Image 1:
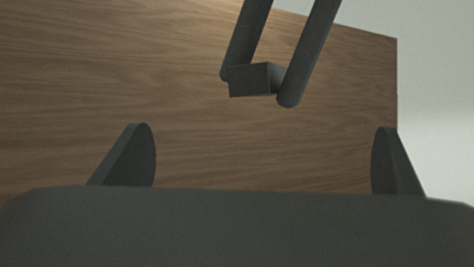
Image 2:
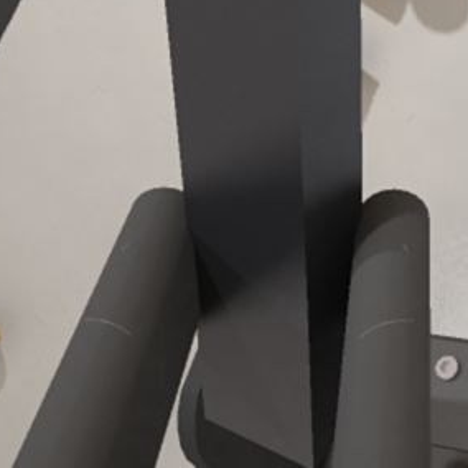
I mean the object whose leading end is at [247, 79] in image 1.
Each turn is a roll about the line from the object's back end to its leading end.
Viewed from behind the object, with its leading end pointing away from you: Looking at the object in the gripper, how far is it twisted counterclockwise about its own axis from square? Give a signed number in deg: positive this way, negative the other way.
-28

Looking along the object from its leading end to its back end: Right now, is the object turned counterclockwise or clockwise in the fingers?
Counterclockwise

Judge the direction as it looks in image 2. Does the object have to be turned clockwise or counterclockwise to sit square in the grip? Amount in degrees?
Counterclockwise, 28°
